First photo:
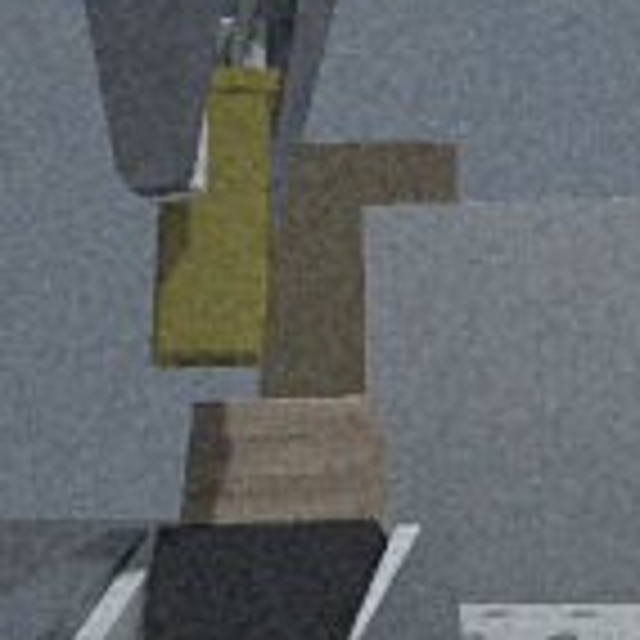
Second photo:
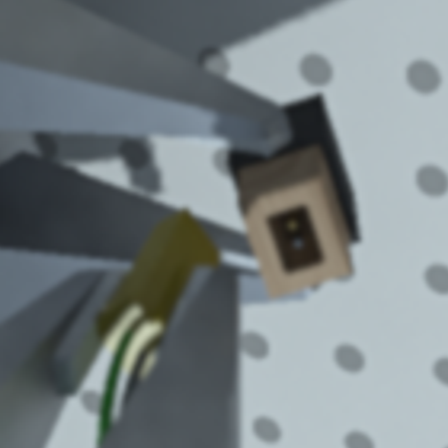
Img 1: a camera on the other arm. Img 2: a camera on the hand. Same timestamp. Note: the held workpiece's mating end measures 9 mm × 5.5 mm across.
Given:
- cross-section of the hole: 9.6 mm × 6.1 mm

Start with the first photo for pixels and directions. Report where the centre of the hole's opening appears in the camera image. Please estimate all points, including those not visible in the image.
(294, 419)

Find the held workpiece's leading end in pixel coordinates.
(207, 362)

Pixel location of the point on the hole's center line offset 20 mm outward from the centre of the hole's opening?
(310, 225)

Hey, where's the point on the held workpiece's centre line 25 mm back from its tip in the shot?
(215, 91)

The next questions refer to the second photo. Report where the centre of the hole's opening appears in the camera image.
(295, 239)

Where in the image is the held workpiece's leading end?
(189, 240)

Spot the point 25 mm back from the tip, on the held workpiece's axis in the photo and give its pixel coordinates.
(138, 338)

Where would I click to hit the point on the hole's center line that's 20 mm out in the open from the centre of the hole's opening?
(297, 312)

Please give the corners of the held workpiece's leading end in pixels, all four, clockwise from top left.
(154, 224), (187, 204), (224, 256), (192, 275)

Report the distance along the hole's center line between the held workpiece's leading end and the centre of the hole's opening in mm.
0.8 mm

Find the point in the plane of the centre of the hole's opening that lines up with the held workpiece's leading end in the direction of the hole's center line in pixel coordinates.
(190, 237)

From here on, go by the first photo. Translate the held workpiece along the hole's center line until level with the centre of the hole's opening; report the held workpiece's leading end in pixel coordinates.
(206, 370)

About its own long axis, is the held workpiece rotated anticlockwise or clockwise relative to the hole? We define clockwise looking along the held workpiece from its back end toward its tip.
anticlockwise

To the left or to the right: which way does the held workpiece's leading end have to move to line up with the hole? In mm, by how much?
right, 7.9 mm

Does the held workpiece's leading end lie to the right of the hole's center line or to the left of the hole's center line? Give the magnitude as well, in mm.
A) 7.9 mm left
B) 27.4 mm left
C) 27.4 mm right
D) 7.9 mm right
A

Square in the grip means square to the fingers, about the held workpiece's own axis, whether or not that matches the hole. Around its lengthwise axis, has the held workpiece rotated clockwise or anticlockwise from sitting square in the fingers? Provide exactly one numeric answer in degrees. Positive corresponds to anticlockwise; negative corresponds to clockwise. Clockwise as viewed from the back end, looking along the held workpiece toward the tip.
32

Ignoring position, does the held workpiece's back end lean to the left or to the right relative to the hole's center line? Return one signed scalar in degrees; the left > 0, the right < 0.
4

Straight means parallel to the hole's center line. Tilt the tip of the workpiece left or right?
Left

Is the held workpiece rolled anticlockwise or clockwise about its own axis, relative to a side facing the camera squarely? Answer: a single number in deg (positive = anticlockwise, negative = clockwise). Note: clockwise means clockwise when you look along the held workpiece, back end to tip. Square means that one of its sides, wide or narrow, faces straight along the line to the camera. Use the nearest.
4

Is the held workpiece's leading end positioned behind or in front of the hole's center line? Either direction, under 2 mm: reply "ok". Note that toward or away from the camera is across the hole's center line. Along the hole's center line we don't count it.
in front

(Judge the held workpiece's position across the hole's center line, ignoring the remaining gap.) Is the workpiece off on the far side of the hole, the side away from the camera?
No

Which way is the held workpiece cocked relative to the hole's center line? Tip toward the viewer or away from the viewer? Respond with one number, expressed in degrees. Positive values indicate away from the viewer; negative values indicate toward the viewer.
9

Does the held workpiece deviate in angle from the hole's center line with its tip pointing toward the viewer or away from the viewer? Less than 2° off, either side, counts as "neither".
away
